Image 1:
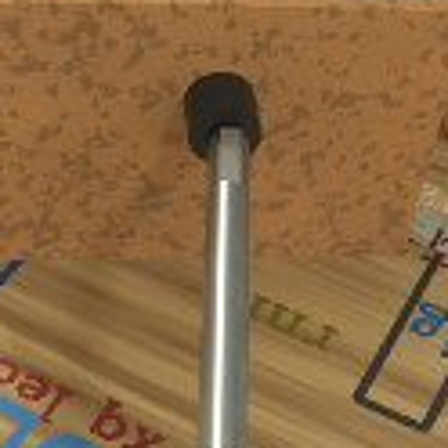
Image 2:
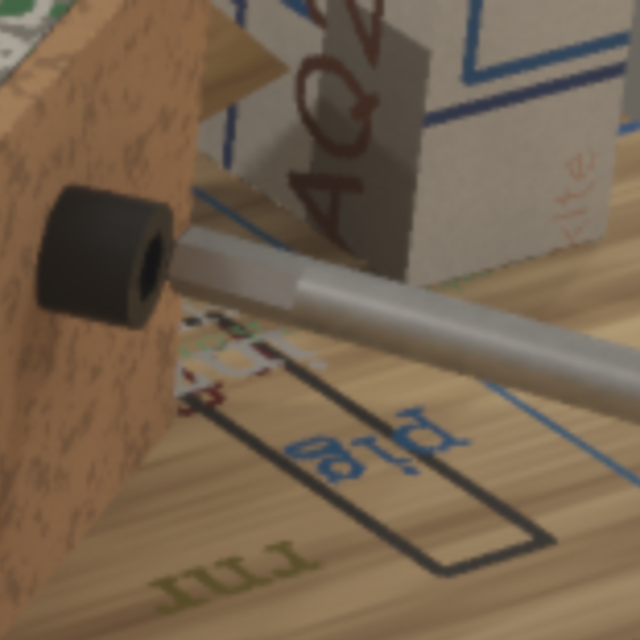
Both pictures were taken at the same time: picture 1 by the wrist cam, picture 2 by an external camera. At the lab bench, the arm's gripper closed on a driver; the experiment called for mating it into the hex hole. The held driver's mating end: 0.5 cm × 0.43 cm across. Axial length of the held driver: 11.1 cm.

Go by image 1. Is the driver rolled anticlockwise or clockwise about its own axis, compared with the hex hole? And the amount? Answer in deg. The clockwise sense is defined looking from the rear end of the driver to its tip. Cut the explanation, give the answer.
Anticlockwise, 3°
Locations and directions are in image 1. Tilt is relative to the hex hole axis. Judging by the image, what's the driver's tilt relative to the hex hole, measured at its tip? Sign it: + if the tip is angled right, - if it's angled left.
7°
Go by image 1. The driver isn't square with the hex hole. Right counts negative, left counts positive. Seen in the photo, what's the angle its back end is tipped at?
7°
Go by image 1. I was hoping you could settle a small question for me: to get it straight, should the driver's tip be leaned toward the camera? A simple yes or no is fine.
Yes
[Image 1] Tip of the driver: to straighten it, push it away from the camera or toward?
Toward
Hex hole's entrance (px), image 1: (225, 136)
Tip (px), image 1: (229, 140)
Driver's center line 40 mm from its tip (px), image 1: (223, 403)
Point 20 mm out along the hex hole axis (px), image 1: (244, 254)
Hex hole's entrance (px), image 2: (151, 267)
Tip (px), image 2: (179, 258)
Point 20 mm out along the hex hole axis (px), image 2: (423, 326)
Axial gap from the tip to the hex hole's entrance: 1.9 mm
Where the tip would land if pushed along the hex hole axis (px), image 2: (153, 252)
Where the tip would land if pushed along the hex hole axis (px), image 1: (227, 130)
